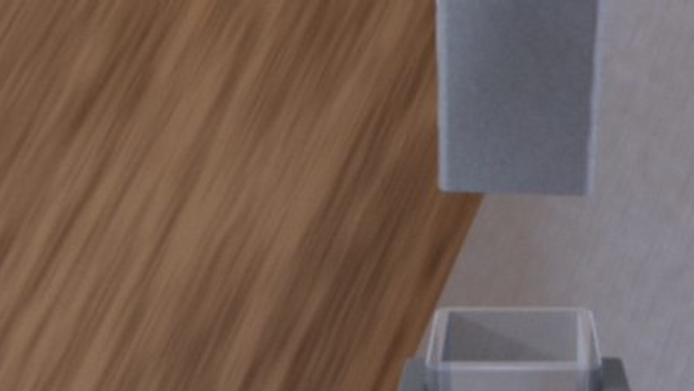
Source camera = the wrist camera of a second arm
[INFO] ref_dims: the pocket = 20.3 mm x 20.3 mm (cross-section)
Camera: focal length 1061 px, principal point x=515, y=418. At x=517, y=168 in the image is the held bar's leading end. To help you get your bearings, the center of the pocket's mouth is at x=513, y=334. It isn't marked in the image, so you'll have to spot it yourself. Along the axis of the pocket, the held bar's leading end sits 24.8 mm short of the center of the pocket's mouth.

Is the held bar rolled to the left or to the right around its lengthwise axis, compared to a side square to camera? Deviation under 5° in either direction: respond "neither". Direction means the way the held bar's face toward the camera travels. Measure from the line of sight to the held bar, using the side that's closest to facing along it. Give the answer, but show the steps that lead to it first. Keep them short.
Across its tip, its midline runs from x=444, y=166 to x=590, y=171
Square to the camera, that would run from x=444, y=166 to x=590, y=170
So it's rolled about 1° to the left
Answer: neither
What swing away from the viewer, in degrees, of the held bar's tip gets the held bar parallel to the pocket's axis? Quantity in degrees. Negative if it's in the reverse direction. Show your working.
Tip at x=517, y=168
10 mm back along its center line: x=519, y=94
If it were straight, that would be at x=517, y=93
The difference has a component of 1.2 px toward the viewer
At about 1.22 px/mm, that's 1.2 / 1.22 = 1.0 mm
Its back end leans asin(1.0 / 10) = 6° that way, so its tip points away from the viewer
Answer: -6
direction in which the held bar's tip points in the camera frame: [-0.03, 0.85, 0.53]
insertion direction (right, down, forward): [0.00, 0.90, 0.44]
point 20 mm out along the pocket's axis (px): x=514, y=201
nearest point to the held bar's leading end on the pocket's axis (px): x=514, y=166
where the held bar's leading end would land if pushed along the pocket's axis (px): x=517, y=337
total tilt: 6°
